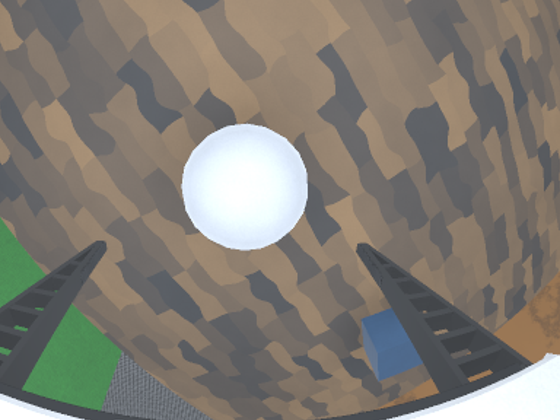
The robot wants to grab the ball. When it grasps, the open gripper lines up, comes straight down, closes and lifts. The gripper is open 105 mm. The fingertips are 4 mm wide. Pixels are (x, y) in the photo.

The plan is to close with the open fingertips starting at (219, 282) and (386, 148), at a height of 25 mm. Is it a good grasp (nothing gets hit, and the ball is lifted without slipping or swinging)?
No
